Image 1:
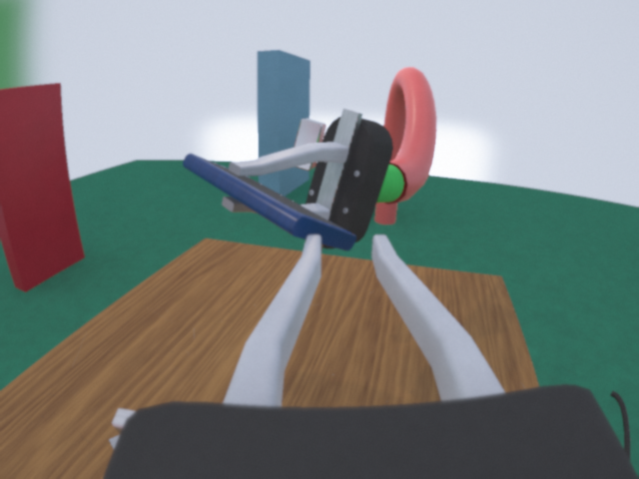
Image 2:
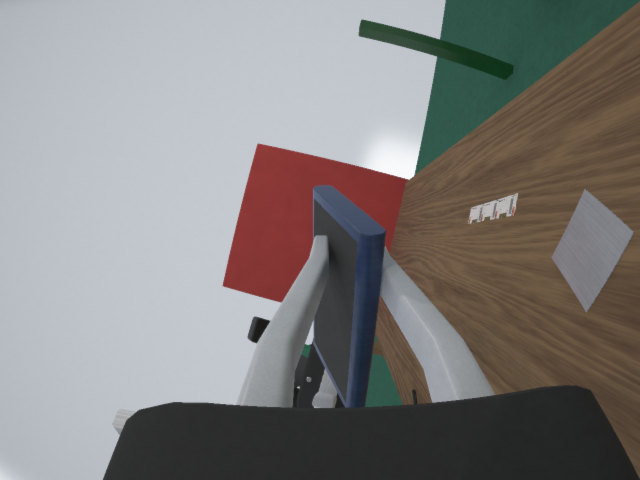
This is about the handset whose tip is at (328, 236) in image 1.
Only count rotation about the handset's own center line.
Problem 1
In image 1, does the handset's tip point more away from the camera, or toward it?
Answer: toward
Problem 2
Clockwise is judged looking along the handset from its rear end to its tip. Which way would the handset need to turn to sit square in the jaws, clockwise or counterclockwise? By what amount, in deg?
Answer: clockwise, 19°
